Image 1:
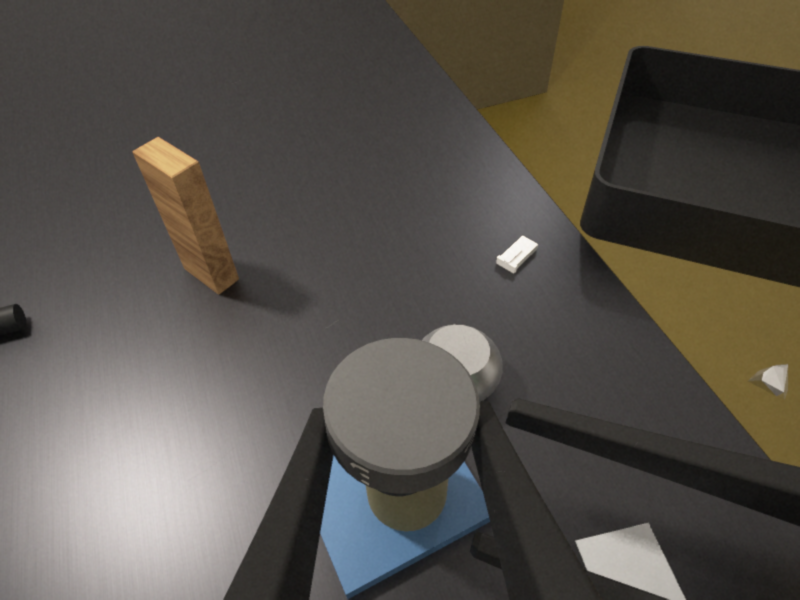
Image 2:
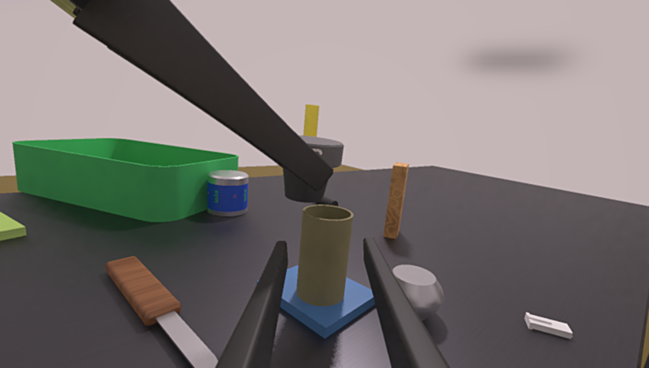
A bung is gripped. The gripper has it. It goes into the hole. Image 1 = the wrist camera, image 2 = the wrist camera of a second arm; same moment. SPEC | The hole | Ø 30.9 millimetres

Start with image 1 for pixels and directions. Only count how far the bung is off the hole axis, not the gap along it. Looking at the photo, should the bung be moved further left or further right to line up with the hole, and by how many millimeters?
Further right, 2.6 mm
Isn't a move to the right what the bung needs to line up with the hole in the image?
Yes
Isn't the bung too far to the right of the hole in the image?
No
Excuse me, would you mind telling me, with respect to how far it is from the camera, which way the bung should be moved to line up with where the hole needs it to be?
Farther from the camera
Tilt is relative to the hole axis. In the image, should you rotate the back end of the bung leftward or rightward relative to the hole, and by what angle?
Leftward, 3°
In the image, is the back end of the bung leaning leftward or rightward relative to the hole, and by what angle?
Rightward, 3°
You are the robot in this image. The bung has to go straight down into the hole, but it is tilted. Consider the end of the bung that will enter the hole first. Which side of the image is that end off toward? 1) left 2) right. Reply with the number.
1
